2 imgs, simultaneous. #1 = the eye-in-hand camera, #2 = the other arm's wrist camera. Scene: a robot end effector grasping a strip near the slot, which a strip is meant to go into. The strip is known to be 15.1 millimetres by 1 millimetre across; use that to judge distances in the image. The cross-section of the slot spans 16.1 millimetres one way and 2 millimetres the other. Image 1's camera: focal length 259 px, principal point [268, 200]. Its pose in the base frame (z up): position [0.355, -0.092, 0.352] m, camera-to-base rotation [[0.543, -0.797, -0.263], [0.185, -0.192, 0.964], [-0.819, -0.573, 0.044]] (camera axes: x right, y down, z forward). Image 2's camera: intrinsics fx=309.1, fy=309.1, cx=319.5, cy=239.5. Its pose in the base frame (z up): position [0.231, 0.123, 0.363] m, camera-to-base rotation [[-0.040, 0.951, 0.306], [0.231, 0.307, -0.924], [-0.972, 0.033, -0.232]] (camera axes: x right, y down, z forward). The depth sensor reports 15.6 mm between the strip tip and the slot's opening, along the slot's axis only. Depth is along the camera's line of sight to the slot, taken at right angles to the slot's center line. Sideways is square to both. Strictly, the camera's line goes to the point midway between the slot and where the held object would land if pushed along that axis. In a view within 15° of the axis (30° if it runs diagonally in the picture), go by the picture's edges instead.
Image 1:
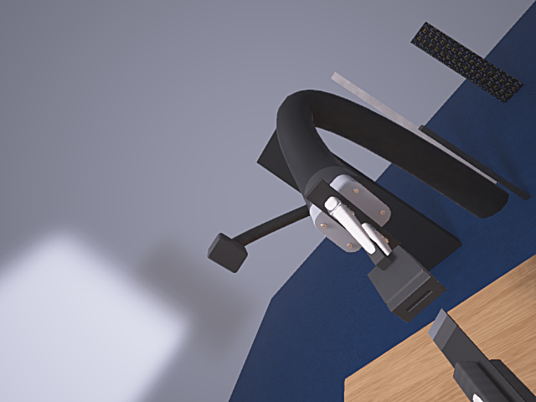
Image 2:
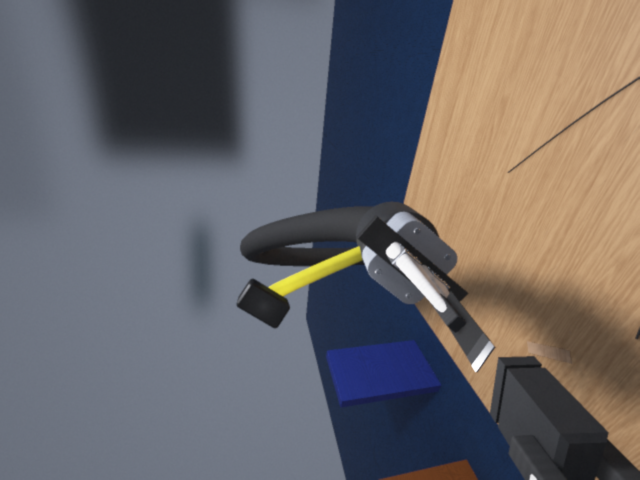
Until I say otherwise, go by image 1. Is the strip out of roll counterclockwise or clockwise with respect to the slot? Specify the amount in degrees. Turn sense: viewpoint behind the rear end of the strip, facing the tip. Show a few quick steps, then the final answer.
Across its tip, its midline runs from [428, 333] to [442, 308]
Matched to the slot, that would run from [422, 330] to [448, 310]
So it's rolled about 25° counterclockwise
Answer: 25° counterclockwise
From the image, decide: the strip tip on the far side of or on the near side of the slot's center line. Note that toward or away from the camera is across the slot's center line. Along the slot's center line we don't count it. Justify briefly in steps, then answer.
Image 1: tip at [435, 321], slot at [418, 300]
Image 2: tip at [485, 359], slot at [510, 384]
Let g be the gap along the axis, d the offset away from image 1's camera, and s the offset to the right in image 1
s ≈ 0.0 mm
In image 1 it looks 10.3 mm out along the axis: 0.75 g + 0.66 d = 10.3
In image 2 it looks 12.5 mm out along the axis: 0.76 g - 0.27 d - 0.58 s = 12.5
Solving: g = 15.7 mm, d = -2.2 mm
Answer: near side
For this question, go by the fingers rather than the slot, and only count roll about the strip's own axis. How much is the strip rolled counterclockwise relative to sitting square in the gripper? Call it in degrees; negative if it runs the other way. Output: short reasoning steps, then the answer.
Across its tip, its midline runs from [428, 333] to [442, 308]
Square in the fingers, that would run from [433, 333] to [437, 308]
So it's rolled about 17° clockwise
Answer: -17
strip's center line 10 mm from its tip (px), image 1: [449, 339]
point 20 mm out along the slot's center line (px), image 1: [443, 331]
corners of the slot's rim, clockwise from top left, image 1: [406, 309], [429, 289], [431, 291], [408, 311]
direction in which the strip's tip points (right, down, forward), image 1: [-0.02, -0.34, 0.94]
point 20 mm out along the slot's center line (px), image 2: [485, 352]
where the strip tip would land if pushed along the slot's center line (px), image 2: [505, 385]
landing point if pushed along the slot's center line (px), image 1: [416, 298]
